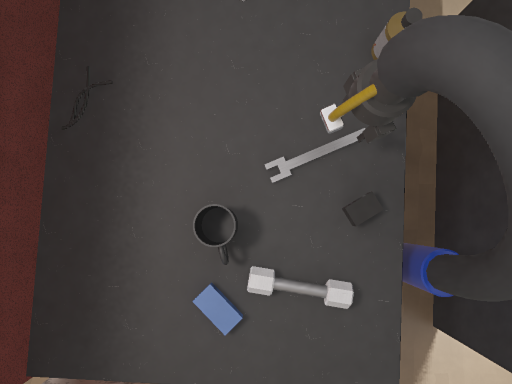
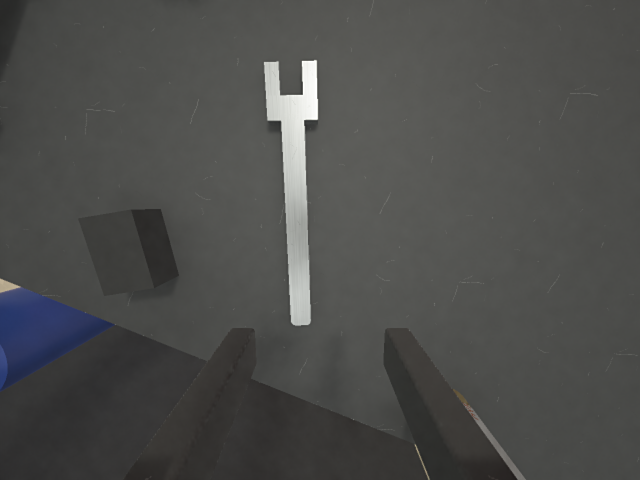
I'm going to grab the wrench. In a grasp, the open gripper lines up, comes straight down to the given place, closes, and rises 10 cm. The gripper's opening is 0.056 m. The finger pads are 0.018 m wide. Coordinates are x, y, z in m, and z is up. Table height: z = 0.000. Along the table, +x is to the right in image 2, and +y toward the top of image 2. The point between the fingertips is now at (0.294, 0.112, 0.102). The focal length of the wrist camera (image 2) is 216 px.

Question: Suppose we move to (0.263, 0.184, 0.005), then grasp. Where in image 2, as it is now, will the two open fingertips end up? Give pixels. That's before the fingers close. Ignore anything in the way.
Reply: (249, 192) and (316, 192)

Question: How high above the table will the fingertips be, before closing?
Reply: 0.005 m

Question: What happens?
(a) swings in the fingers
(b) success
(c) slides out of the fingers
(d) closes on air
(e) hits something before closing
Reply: b

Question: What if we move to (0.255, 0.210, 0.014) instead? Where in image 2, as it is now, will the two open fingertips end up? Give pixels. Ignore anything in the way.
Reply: (232, 157) and (305, 157)

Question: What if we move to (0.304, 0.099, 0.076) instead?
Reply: (288, 337) and (387, 337)

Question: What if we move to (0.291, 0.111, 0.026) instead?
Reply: (280, 286) and (351, 286)

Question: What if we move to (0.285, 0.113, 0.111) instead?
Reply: (227, 359) and (367, 359)
